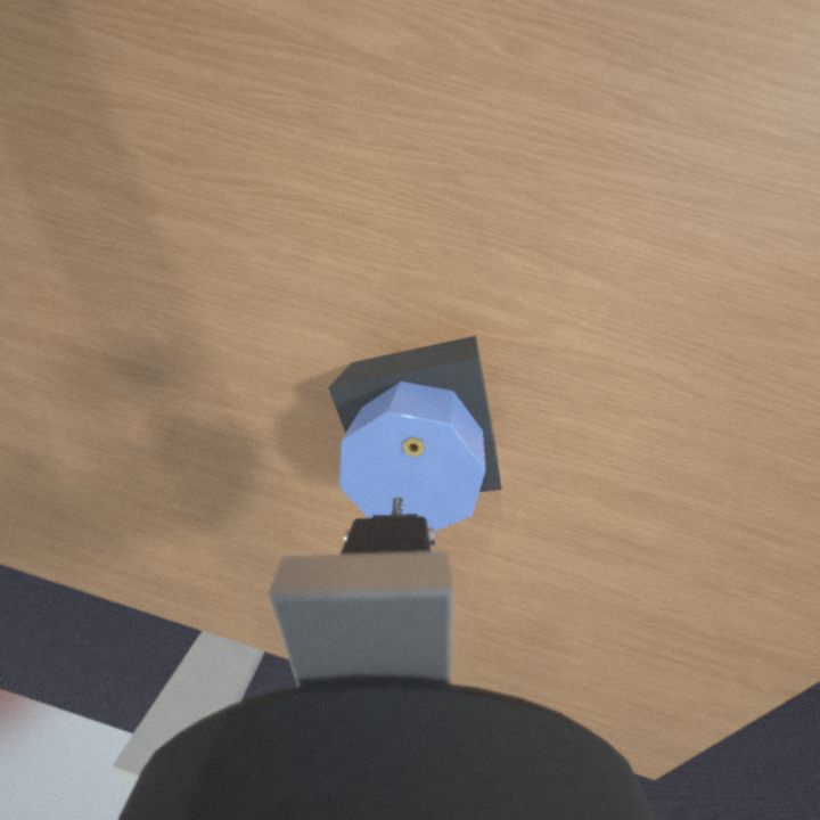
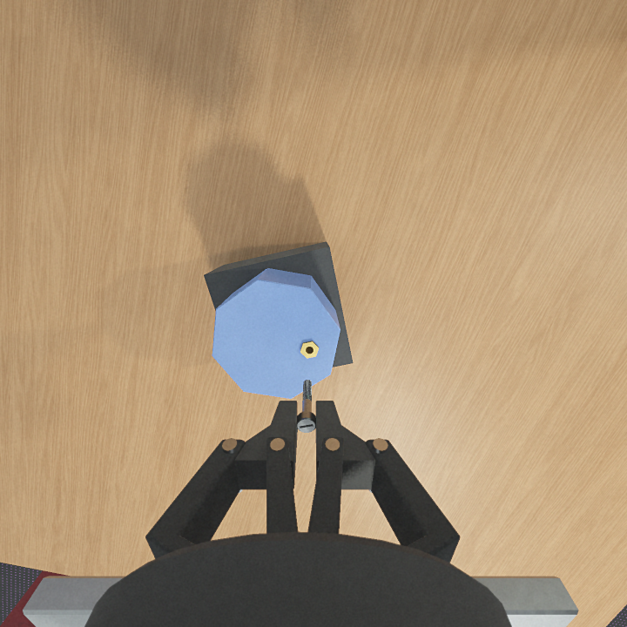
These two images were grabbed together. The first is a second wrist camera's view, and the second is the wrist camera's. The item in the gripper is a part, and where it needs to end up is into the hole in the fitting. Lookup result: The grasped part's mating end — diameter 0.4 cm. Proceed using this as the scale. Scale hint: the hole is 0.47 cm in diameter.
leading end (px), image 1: (398, 500)
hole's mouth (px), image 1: (413, 447)
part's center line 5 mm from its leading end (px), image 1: (397, 509)
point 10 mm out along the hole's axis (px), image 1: (410, 459)
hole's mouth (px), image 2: (309, 350)
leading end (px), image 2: (307, 382)
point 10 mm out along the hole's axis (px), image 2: (309, 358)
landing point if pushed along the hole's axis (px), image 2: (308, 348)
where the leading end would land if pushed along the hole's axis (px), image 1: (411, 448)
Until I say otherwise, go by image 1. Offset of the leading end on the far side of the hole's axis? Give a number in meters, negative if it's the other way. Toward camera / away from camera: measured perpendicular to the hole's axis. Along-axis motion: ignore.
0.0007
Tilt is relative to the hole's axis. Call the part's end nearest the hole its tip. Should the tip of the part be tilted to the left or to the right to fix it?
The tip should be tilted to the right.
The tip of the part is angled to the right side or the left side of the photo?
It is angled to the left side.
